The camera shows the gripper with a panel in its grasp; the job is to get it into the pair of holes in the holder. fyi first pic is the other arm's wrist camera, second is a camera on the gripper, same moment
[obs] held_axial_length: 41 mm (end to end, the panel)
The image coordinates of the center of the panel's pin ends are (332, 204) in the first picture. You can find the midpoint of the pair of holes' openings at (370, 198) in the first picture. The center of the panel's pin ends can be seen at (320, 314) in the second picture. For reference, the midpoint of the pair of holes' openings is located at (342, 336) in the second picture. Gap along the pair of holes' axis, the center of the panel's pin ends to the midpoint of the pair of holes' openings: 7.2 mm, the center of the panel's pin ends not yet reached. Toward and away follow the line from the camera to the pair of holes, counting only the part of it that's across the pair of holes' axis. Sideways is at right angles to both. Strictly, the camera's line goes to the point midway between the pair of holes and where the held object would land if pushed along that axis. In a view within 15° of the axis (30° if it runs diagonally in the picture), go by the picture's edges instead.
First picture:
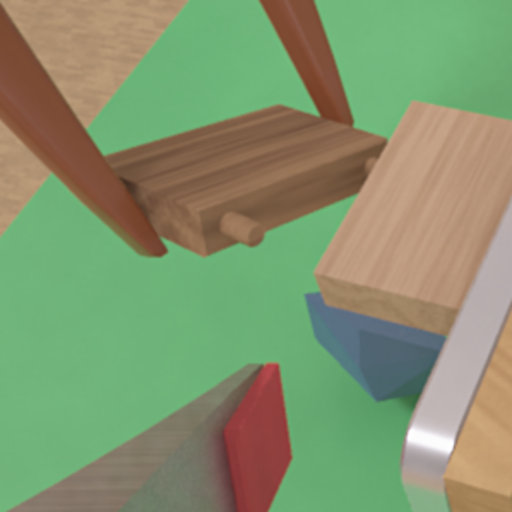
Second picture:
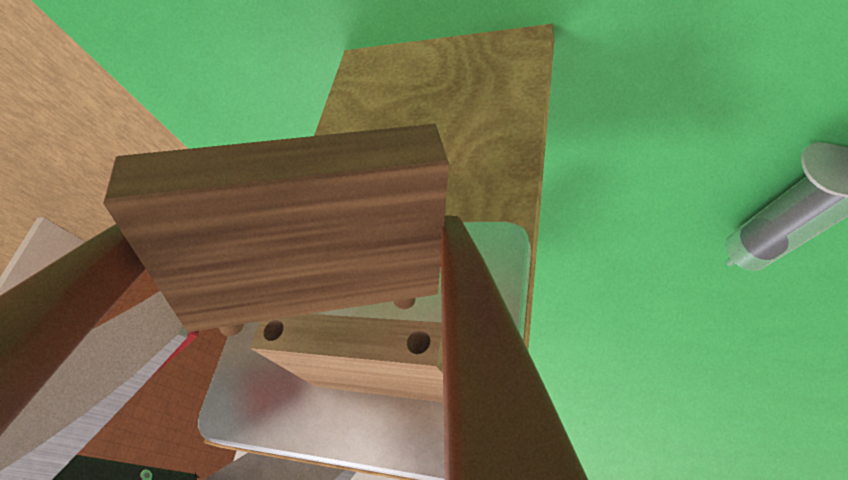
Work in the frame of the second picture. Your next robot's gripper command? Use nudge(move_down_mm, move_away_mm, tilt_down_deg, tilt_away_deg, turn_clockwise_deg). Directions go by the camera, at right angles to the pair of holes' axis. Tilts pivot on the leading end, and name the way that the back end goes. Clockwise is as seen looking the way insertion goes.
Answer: nudge(0.5, -2.6, 18, 9, 23)

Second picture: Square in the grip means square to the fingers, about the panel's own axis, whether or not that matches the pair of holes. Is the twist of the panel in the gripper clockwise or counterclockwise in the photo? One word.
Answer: counterclockwise

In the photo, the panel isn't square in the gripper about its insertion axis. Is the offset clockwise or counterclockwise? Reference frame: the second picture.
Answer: Counterclockwise
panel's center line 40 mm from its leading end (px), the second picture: (284, 163)
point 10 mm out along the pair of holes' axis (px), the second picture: (320, 317)
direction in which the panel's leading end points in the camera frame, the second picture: [-0.03, 0.64, 0.77]
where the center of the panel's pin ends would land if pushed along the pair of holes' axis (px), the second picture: (336, 327)
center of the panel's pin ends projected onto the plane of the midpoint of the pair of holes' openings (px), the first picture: (368, 212)
